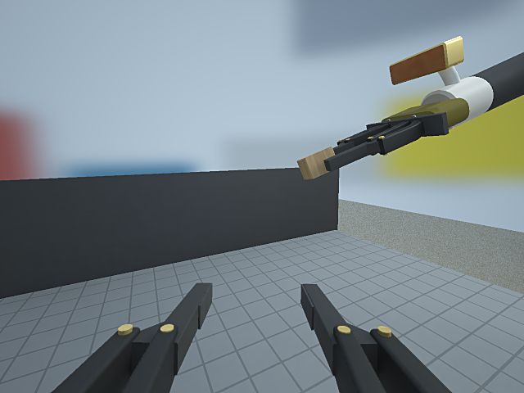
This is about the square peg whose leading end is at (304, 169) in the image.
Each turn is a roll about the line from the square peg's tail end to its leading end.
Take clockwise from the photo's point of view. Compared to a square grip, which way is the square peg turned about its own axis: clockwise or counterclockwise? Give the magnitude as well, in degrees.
10° counterclockwise
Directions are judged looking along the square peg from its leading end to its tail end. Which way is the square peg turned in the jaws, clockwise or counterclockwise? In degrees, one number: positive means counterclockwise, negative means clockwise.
10
